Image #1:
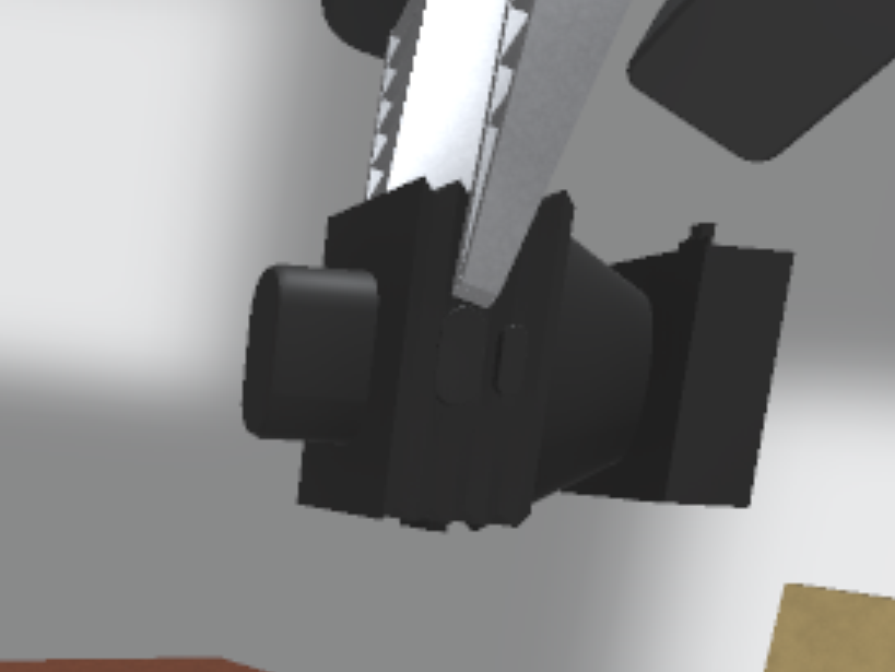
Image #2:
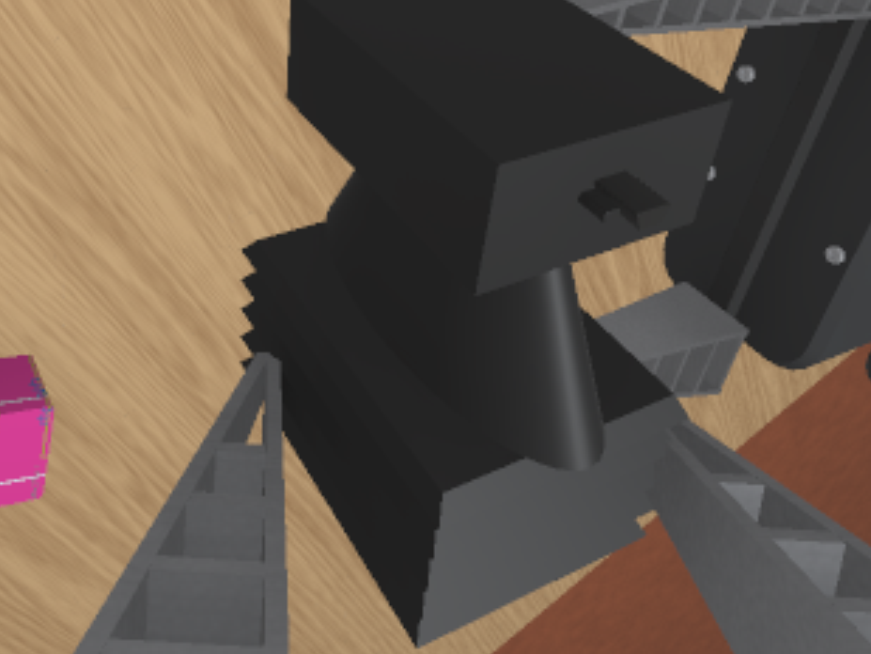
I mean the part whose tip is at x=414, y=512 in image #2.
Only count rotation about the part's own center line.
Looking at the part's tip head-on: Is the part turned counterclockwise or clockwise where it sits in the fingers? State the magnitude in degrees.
27° clockwise
